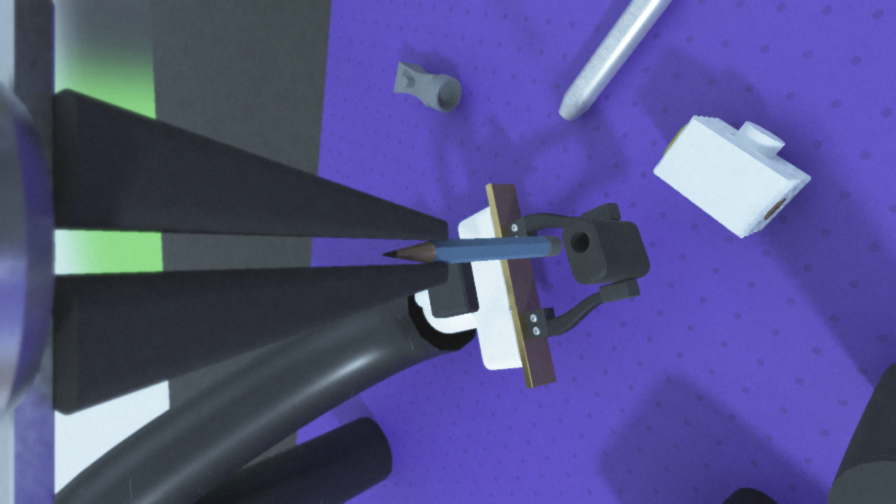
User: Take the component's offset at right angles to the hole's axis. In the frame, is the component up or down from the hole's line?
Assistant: It's down from the line in the frame.
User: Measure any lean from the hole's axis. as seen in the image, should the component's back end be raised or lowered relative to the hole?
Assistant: it should be raised.
